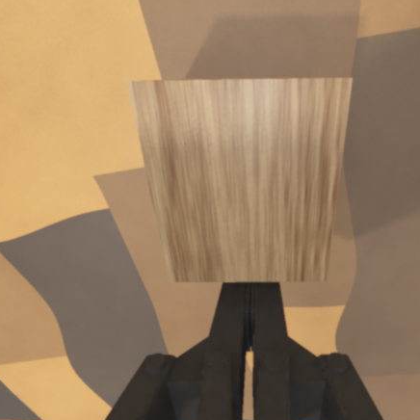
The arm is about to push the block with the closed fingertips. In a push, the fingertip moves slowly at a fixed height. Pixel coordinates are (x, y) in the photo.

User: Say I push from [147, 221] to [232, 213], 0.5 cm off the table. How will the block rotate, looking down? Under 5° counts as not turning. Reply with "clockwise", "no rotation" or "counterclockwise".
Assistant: counterclockwise
